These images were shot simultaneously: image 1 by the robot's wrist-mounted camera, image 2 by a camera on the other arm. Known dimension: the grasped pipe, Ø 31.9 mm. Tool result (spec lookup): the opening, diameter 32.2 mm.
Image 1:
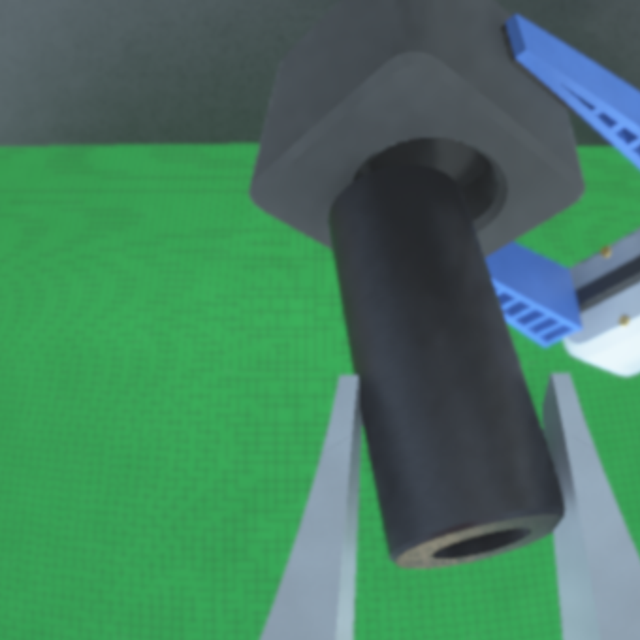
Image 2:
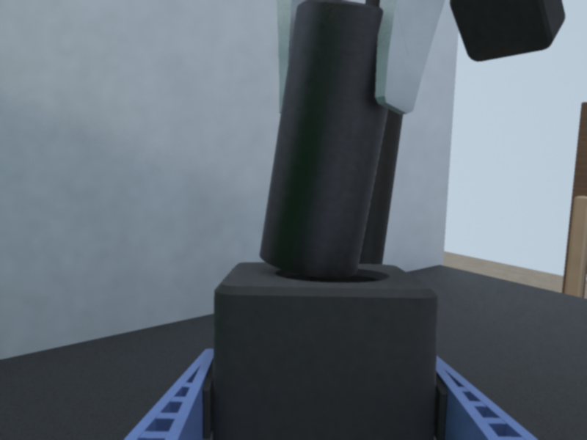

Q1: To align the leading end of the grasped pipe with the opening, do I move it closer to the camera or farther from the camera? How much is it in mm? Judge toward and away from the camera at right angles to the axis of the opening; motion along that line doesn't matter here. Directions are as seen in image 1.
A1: closer, 3 mm
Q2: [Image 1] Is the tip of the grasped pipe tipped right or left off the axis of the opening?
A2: left
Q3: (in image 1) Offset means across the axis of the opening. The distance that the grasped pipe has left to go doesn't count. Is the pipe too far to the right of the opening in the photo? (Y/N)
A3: N
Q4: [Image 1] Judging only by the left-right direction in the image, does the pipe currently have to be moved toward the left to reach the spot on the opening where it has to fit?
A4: No
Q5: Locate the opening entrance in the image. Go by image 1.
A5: (429, 194)
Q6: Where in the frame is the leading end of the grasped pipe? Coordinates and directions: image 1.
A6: (396, 214)
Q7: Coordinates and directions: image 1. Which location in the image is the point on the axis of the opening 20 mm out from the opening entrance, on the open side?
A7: (430, 264)
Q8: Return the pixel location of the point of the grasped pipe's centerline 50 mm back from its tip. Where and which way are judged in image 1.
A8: (446, 411)
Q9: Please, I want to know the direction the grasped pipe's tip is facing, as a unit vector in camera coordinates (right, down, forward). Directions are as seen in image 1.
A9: [-0.21, -0.71, 0.67]
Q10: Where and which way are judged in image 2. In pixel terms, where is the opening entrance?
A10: (331, 274)
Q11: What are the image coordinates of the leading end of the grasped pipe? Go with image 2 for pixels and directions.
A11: (308, 261)
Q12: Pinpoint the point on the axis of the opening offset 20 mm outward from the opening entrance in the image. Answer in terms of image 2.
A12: (333, 210)
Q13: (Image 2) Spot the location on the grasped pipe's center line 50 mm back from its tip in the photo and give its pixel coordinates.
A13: (335, 104)
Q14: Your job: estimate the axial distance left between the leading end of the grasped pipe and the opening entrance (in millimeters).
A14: 3 mm
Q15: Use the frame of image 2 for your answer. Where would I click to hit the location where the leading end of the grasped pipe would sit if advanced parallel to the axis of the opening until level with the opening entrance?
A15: (308, 272)
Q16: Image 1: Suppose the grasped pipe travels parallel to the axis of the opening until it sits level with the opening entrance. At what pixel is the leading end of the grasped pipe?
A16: (397, 203)
